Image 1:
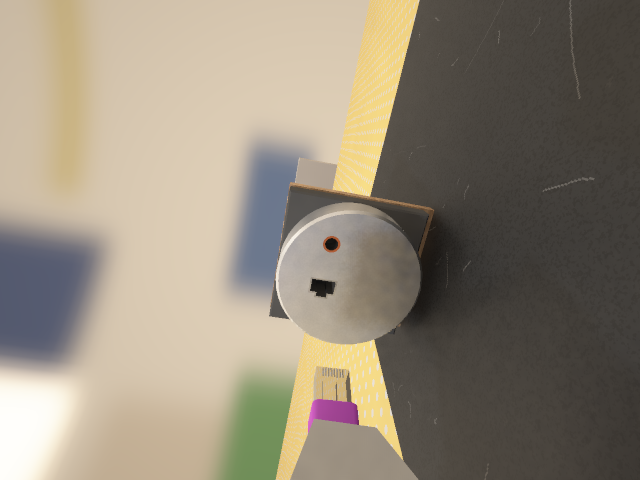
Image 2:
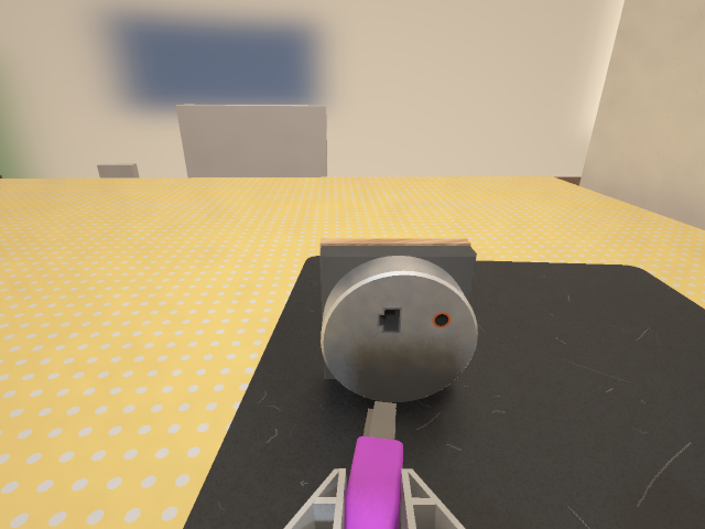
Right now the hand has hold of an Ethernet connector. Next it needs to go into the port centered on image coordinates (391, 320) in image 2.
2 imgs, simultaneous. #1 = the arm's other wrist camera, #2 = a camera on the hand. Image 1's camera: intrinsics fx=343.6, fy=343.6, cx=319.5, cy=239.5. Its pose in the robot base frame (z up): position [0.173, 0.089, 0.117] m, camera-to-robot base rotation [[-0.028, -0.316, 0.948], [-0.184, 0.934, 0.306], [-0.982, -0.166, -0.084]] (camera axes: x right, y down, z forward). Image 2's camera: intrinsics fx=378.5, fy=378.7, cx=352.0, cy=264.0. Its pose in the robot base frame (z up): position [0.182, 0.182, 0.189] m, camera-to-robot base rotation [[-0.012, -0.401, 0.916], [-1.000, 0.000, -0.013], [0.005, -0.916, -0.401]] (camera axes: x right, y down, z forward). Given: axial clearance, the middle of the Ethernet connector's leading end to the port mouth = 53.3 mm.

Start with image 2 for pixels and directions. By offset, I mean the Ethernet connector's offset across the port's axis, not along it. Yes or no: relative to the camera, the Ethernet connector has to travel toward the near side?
Yes

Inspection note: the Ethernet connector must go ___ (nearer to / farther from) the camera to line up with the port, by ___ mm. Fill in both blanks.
Nearer to, 1 mm

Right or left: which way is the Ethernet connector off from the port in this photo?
It's off to the left.

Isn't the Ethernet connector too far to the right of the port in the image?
No

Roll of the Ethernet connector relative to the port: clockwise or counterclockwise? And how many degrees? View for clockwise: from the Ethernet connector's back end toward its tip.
2° counterclockwise

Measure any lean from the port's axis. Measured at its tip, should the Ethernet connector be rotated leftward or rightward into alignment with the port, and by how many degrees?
Leftward, 11°

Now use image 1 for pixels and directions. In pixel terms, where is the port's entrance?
(322, 286)

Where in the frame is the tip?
(331, 373)

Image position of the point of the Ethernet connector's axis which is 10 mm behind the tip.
(331, 398)

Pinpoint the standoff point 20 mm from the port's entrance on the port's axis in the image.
(324, 306)

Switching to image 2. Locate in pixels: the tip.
(385, 415)

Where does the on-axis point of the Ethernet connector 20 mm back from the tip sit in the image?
(378, 470)

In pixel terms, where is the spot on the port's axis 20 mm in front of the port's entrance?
(397, 346)

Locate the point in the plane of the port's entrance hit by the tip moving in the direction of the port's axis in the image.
(374, 325)

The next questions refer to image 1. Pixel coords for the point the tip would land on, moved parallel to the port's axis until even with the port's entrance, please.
(325, 301)
